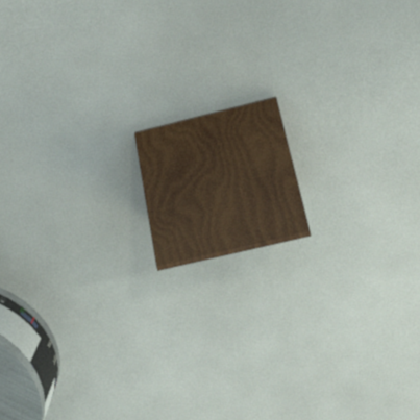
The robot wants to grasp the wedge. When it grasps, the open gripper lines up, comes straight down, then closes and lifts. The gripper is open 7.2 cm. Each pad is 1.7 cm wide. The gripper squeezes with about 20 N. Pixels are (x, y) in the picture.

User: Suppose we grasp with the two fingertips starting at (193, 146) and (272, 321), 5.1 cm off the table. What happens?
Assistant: The fingers miss it, and close on air.
